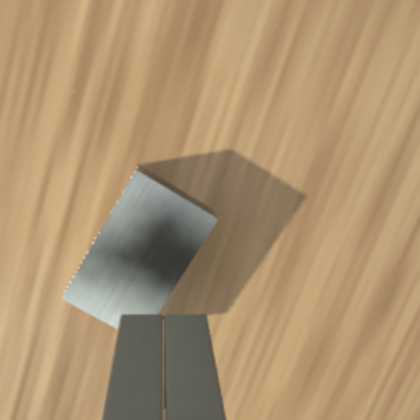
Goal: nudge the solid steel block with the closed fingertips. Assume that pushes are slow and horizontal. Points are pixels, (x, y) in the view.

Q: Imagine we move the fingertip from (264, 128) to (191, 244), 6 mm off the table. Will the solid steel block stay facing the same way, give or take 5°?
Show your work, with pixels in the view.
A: In the view, it goes mostly down.
The center of mass is at (139, 253).
The push's line passes right of the center of mass.
Pushing down, right of the center of mass, turns it clockwise.
Answer: No.
